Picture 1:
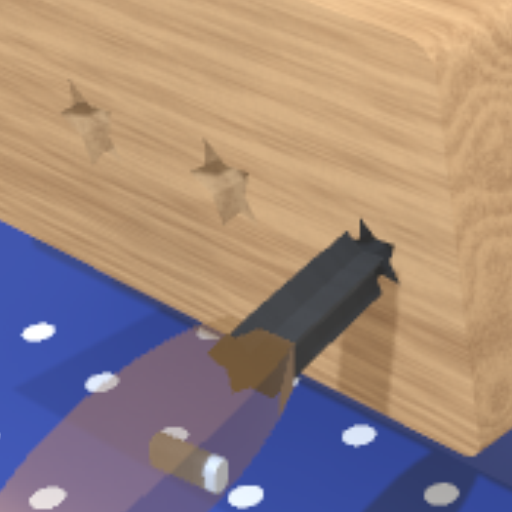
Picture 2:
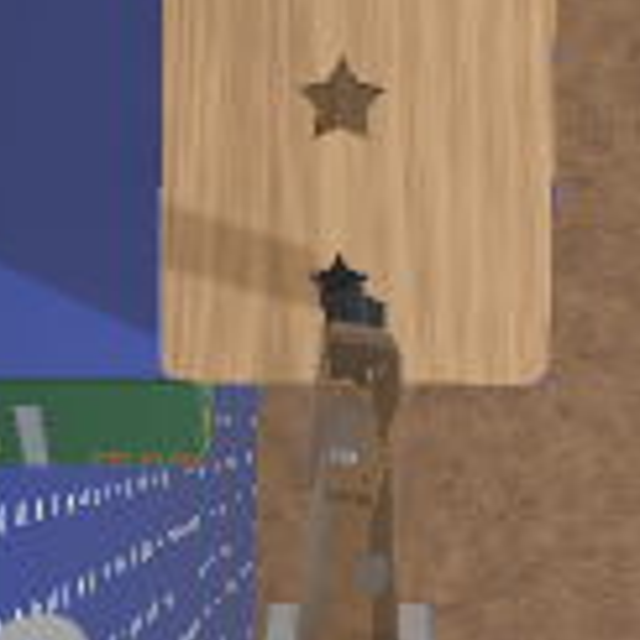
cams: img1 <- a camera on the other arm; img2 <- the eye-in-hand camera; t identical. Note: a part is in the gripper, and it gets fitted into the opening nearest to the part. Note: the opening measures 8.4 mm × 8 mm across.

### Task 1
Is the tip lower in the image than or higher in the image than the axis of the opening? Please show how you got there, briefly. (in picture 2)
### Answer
Tip at (353, 305), opening at (338, 285)
Gap along the axis ≈ 4.5 mm
Pushed straight in, it lands at (353, 303)
Its miss has a component of 18.2 px toward the bottom of the picture
Scale that way ≈ 7.53 px/mm
Offset = 18.2 / 7.53 = 2.4 mm
Answer: Lower
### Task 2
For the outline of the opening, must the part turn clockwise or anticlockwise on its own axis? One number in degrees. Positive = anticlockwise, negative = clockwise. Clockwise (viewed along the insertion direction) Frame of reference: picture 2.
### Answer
11
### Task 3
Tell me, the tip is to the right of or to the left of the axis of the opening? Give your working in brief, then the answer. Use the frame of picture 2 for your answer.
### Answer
Tip at (353, 305), opening at (338, 285)
Gap along the axis ≈ 4.5 mm
Pushed straight in, it lands at (353, 303)
Its miss has a component of 14.9 px to the right
Scale that way ≈ 7.64 px/mm
Offset = 14.9 / 7.64 = 2.0 mm
Answer: Right
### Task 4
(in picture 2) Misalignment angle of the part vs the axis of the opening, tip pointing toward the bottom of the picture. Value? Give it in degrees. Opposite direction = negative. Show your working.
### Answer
Tip at (353, 305)
50 mm back along its center line: (350, 460)
If it were straight, that would be at (348, 338)
The difference has a component of 123.5 px toward the bottom of the picture
At about 9.55 px/mm, that's 123.5 / 9.55 = 12.9 mm
Its tail end leans asin(12.9 / 50) = 15° that way, so its tip points toward the top of the picture
Answer: -15
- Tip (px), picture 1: (356, 263)
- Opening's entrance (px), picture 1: (374, 254)
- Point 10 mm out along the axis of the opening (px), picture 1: (304, 295)
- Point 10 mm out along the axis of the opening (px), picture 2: (337, 289)
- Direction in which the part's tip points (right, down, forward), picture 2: [-0.08, -0.29, 0.96]
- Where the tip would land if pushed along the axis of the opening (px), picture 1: (387, 246)
